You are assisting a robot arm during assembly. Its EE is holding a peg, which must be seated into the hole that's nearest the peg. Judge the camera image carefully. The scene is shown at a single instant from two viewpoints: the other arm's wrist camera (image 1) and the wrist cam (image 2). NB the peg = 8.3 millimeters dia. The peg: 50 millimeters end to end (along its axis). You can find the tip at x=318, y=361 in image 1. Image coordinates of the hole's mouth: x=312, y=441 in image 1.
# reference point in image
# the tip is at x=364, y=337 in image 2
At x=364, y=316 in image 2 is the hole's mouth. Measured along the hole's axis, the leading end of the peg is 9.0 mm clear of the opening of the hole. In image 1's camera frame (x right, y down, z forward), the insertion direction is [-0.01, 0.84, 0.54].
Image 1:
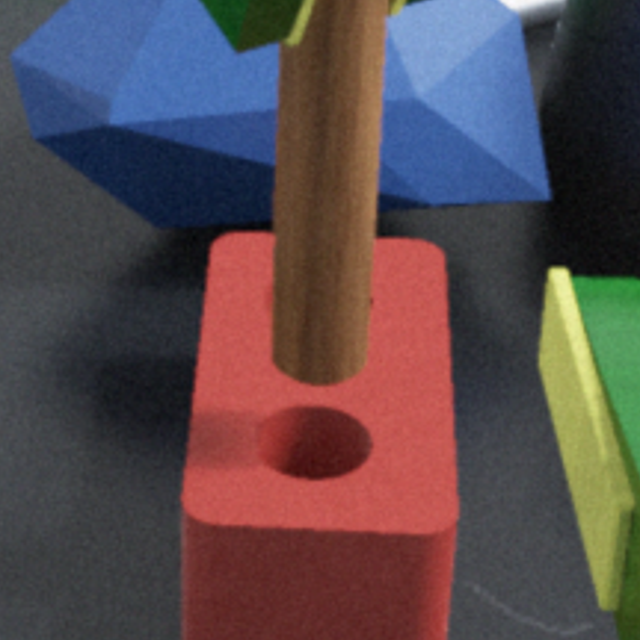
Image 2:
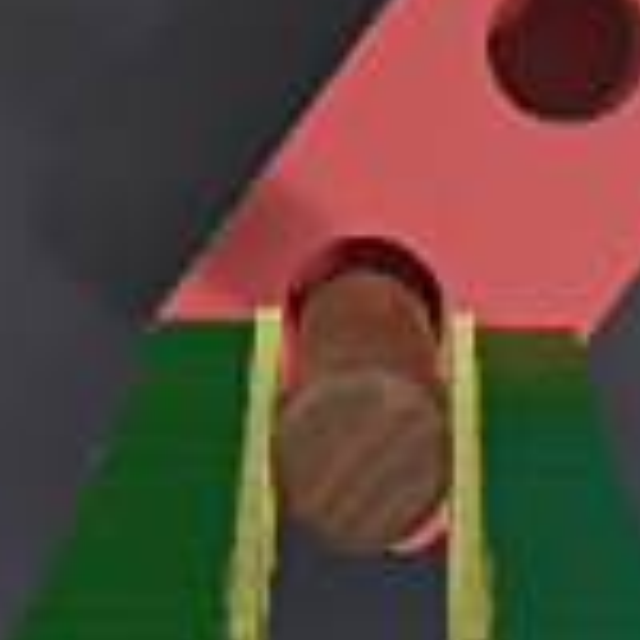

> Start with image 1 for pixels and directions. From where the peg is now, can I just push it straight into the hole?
Yes. It's lined up and straight, so push it straight in.
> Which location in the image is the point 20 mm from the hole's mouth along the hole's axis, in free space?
x=320, y=254
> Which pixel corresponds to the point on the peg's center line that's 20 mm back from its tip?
x=327, y=163
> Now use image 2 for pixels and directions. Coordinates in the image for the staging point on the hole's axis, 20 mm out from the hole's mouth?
x=363, y=353
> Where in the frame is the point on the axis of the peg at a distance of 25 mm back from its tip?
x=363, y=390
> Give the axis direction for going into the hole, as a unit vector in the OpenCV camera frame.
[-0.01, -0.08, 1.00]
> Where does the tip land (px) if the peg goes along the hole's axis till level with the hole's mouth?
x=364, y=321
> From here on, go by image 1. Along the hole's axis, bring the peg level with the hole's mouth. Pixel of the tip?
x=315, y=443
